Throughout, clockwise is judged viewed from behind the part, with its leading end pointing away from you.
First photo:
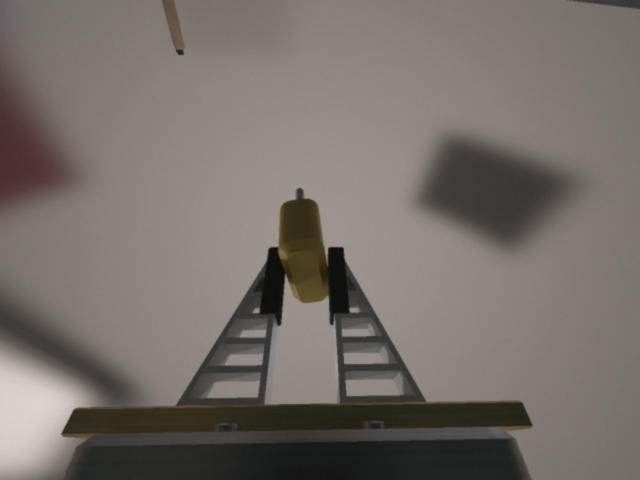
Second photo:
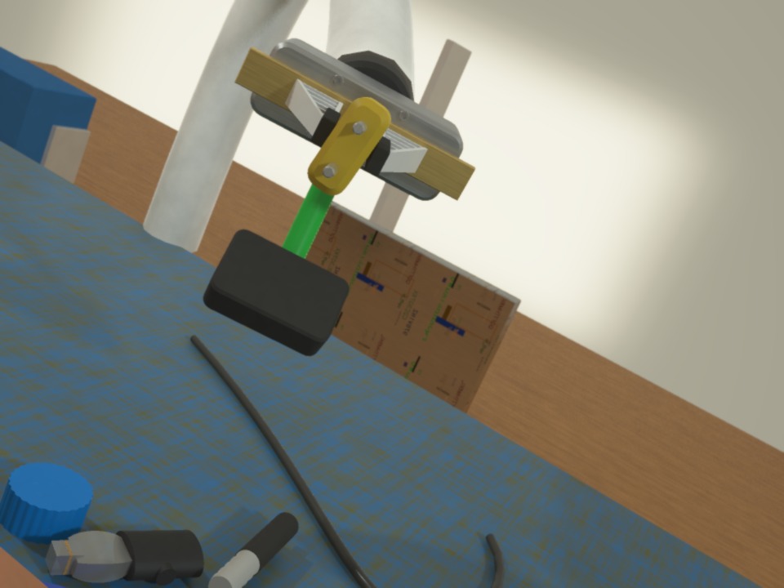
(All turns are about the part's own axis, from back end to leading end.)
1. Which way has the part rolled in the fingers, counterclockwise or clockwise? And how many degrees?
counterclockwise, 7 degrees
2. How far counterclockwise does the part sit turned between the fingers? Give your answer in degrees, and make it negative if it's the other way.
7
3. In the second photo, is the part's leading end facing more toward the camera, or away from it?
toward
